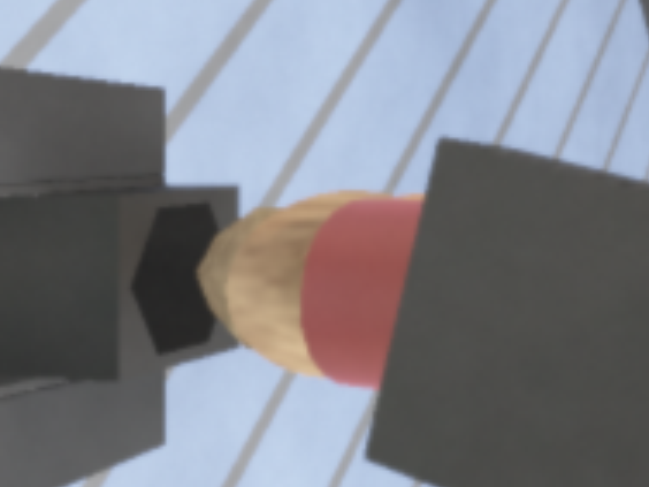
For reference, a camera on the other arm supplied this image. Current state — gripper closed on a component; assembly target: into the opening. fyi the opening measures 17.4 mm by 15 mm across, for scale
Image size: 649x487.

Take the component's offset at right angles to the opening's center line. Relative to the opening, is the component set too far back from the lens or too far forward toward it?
Too far back from the lens, 3.6 mm.

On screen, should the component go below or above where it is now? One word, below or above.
below

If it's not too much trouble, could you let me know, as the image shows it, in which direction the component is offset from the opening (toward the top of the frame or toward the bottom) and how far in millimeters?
Toward the top of the frame, 0.6 mm

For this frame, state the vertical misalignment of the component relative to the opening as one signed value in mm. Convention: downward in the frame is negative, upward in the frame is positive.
+0.6 mm

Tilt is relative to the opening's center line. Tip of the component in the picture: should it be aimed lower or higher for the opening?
lower

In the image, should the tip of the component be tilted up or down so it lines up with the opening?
down

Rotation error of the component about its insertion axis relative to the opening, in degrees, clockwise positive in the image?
+5

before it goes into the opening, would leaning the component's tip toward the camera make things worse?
no
